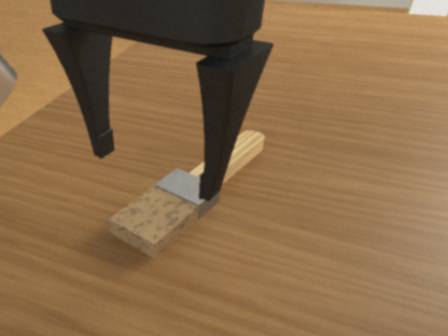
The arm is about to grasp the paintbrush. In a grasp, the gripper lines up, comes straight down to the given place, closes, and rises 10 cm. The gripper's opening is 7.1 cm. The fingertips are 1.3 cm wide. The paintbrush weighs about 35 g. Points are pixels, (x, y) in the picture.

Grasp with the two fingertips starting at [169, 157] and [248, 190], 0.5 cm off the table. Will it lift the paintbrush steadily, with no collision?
Yes.
